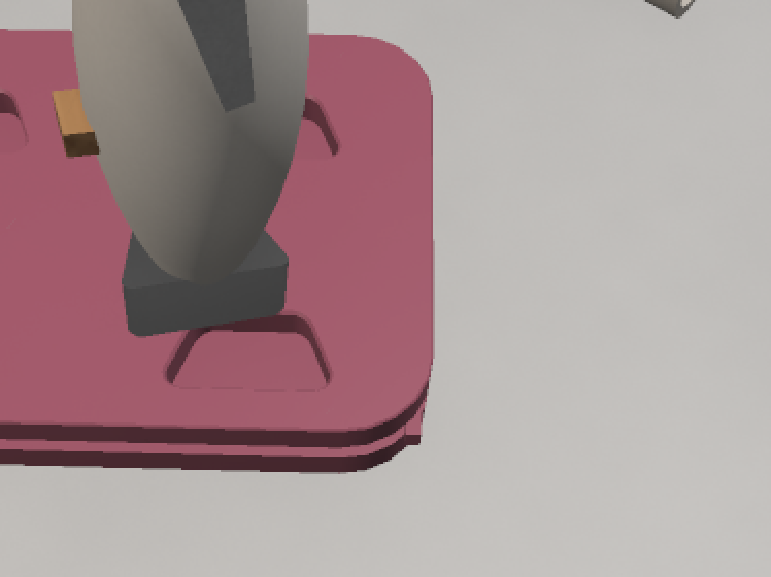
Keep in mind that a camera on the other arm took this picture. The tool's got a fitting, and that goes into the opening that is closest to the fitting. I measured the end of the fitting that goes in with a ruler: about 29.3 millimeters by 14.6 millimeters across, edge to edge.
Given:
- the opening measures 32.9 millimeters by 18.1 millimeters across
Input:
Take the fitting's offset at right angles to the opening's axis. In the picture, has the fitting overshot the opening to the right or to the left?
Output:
It has overshot to the left.

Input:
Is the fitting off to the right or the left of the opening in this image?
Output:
The left

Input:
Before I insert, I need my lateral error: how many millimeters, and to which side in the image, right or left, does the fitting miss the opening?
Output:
7.9 mm, left

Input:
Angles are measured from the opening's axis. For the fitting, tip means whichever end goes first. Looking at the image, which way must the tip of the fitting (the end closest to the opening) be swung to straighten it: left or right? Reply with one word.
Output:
right

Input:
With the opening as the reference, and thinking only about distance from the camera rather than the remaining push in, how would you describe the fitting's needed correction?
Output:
Closer to the camera

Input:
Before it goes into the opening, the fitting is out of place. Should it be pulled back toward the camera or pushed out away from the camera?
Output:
Pulled back

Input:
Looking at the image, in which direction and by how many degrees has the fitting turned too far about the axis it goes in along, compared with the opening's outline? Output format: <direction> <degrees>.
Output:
counterclockwise 17.7

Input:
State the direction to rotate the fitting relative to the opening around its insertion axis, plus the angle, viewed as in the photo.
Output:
clockwise, 17.7°
